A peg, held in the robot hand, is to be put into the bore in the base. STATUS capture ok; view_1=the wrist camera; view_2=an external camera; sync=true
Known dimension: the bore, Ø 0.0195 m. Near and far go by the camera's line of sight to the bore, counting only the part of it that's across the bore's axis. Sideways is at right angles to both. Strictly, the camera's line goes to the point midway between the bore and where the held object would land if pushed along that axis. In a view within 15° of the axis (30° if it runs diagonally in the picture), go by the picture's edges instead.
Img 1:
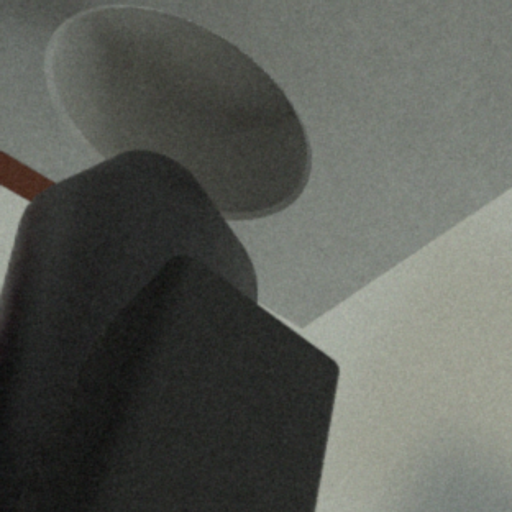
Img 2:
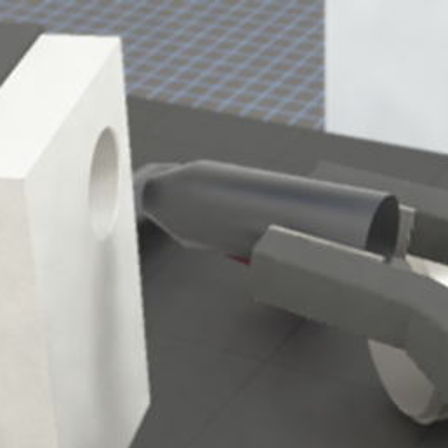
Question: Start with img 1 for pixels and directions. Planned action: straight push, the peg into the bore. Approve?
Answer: No. Tilt the peg's tail end 4 deg to the left and 13 deg further from the camera, pivoting on its tip. Then slide it straight in.
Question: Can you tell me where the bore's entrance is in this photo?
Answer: [185, 127]
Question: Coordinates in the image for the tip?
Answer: [155, 193]
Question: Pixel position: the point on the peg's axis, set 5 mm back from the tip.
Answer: [149, 234]
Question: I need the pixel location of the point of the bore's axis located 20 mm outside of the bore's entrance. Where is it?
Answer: [134, 322]
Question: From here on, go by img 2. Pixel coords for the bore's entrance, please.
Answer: [105, 183]
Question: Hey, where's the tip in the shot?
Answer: [151, 194]
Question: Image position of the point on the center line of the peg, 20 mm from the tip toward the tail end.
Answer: [250, 214]
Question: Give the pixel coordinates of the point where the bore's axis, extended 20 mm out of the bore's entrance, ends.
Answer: [212, 190]
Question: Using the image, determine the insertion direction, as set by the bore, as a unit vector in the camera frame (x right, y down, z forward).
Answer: [-0.95, -0.12, 0.29]
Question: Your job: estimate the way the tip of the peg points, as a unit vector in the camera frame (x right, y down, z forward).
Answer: [-0.85, -0.26, 0.46]
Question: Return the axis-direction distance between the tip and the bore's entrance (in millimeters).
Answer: 9
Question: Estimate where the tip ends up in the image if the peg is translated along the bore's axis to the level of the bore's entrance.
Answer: [104, 192]
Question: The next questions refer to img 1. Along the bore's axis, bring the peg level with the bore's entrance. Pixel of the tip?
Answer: [177, 111]
